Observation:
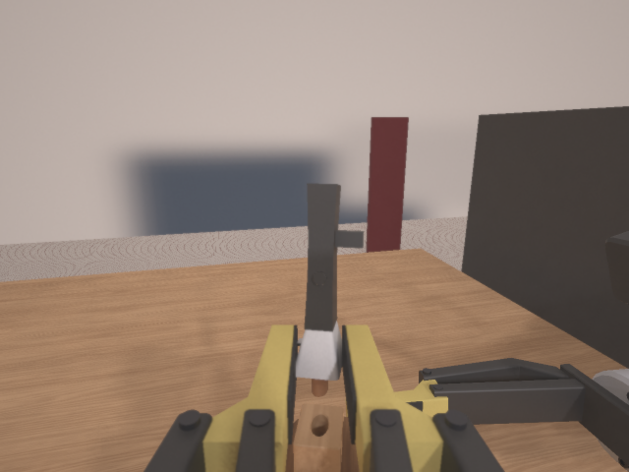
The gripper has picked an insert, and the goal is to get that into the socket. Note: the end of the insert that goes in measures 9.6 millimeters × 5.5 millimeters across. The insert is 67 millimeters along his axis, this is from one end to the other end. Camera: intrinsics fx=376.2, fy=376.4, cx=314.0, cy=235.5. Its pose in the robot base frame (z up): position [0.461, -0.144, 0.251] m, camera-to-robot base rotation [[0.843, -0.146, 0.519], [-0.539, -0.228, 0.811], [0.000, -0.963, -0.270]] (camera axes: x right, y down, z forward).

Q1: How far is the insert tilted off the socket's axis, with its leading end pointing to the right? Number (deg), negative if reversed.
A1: -1
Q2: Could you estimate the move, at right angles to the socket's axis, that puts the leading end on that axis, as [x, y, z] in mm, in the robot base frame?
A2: [0.1, -0.1, 0.0]
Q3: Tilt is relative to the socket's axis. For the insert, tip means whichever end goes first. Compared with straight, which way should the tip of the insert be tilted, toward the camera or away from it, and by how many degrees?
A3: Away from the camera, 10°
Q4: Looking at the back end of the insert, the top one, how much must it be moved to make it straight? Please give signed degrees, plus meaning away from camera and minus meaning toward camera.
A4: -10°
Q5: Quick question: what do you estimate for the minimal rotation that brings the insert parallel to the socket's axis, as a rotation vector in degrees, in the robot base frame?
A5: [8, -6, 0]
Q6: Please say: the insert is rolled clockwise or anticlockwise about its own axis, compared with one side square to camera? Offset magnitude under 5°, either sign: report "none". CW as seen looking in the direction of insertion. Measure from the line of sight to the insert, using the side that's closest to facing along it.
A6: clockwise
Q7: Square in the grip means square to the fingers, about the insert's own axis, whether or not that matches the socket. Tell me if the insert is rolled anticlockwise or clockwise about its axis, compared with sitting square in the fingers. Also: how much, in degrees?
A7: 9° clockwise
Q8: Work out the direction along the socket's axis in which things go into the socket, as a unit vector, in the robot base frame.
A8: [0.00, 0.00, -1.00]
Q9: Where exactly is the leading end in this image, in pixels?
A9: [319, 389]
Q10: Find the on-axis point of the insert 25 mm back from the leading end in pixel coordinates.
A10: [321, 316]
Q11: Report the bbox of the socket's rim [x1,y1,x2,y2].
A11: [311, 413, 328, 435]
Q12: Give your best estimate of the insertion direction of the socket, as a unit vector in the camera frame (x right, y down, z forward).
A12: [0.00, 0.96, 0.27]
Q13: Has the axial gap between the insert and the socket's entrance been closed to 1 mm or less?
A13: no
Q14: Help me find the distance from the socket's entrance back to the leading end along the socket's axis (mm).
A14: 13.7
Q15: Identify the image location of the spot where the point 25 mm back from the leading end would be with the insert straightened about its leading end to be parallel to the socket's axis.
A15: [320, 321]
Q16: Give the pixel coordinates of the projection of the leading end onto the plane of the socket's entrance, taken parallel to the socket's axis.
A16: [319, 424]
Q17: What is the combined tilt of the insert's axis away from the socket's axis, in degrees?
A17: 10
